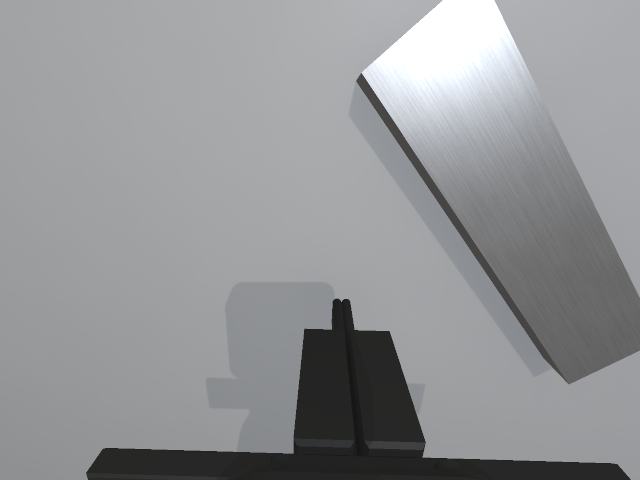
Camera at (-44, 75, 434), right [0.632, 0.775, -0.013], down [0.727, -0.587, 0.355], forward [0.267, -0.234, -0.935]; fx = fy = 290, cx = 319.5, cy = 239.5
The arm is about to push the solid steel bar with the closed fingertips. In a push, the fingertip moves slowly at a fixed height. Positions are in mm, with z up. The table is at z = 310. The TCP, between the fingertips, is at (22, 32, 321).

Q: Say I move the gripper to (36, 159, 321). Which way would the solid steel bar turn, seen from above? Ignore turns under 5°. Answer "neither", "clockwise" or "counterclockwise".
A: clockwise

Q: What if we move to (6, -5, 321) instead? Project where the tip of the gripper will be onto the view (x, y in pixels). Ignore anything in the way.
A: (259, 330)

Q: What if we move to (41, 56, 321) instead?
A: (409, 310)
